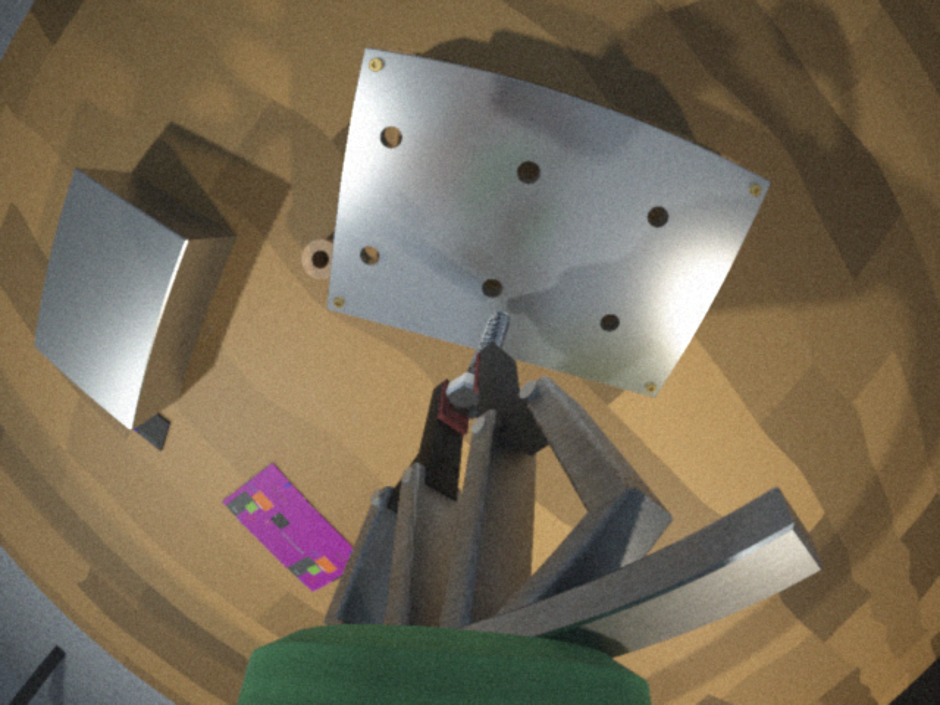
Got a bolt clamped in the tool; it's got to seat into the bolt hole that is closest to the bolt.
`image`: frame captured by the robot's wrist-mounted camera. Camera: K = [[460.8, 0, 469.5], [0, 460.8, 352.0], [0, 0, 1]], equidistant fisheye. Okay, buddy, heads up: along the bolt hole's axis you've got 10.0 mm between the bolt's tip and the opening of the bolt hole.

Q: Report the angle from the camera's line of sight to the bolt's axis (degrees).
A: 30.7°

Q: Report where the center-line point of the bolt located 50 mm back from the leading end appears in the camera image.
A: [467, 402]

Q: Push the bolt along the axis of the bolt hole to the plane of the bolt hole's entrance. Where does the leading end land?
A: [501, 307]

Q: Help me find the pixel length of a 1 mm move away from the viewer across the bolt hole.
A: 2.3

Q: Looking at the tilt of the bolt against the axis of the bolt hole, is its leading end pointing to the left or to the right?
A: Right

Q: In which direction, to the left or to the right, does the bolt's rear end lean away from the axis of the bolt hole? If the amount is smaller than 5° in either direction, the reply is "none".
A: Left

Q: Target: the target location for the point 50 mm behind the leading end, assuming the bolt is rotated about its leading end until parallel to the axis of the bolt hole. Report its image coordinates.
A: [491, 409]

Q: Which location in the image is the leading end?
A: [500, 319]

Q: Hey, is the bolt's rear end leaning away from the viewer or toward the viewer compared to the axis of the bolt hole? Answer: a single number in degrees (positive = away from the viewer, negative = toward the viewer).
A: -1.0

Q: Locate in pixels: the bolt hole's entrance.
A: [492, 288]

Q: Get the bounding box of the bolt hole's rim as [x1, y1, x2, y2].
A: [481, 278, 502, 297]

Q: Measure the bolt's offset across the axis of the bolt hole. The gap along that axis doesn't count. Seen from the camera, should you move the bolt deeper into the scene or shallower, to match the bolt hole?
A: Shallower

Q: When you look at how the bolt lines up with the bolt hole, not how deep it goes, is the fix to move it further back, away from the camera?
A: No

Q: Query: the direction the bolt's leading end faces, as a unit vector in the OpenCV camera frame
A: [0.24, -0.54, 0.81]

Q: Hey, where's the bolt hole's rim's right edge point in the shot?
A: [502, 289]

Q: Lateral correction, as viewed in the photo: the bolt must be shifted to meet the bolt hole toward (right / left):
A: Left
